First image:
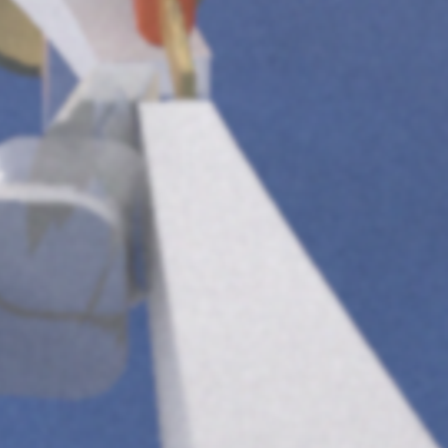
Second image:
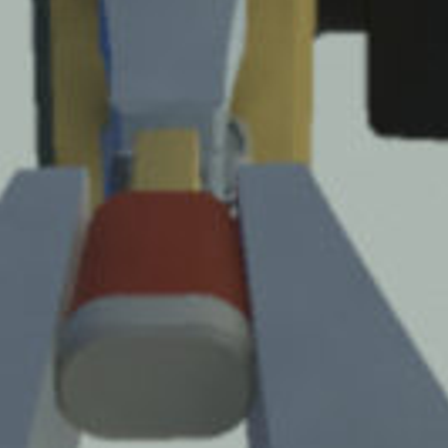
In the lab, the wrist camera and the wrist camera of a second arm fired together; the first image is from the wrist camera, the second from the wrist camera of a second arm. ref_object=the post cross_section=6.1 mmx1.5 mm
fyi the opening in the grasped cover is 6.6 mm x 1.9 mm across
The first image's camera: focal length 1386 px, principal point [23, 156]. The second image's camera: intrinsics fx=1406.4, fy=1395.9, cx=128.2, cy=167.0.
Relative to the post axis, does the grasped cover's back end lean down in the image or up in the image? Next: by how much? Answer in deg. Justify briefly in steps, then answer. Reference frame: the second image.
Leading end at [161, 185]
30 mm back along its center line: [192, 165]
If it were straight, that would be at [164, 120]
The difference has a component of 43.6 px down in the image
At about 7.94 px/mm, that's 43.6 / 7.94 = 5.5 mm
Its back end leans asin(5.5 / 30) = 11° that way, so its leading end points up in the image
Answer: Down, 11°
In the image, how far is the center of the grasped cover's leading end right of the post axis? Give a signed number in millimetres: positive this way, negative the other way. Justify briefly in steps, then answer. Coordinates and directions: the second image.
Leading end at [161, 185], post at [166, 136]
Gap along the axis ≈ 2.3 mm
Pushed straight on, it lands at [160, 191]
Its miss has a component of 5.2 px left
Scale that way ≈ 10.14 px/mm
Offset = 5.2 / 10.14 = 0.5 mm
Answer: -0.5
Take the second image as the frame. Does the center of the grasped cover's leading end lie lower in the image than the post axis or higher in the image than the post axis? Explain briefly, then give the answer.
Leading end at [161, 185], post at [166, 136]
Gap along the axis ≈ 2.3 mm
Pushed straight on, it lands at [160, 191]
Its miss has a component of 55.1 px down in the image
Scale that way ≈ 9.74 px/mm
Offset = 55.1 / 9.74 = 5.7 mm
Answer: Lower
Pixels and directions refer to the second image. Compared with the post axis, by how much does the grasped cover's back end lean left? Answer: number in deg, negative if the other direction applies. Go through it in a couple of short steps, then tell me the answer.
Leading end at [161, 185]
30 mm back along its center line: [192, 165]
If it were straight, that would be at [164, 120]
The difference has a component of 28.3 px right
At about 8.23 px/mm, that's 28.3 / 8.23 = 3.4 mm
Its back end leans asin(3.4 / 30) = 7° that way, so its leading end points left
Answer: -7
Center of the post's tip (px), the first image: [189, 102]
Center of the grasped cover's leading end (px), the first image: [127, 120]
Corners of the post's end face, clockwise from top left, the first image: [181, 71], [197, 70], [196, 133], [180, 133]
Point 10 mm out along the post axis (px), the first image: [198, 145]
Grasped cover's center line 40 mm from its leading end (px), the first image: [31, 290]
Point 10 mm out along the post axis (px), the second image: [167, 114]
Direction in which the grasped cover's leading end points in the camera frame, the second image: [-0.15, 0.07, -0.99]
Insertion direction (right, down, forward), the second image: [-0.04, 0.25, -0.97]
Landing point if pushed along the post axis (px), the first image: [126, 110]
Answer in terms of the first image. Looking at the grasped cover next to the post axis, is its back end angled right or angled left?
Left
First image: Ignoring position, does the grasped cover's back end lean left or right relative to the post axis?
Left
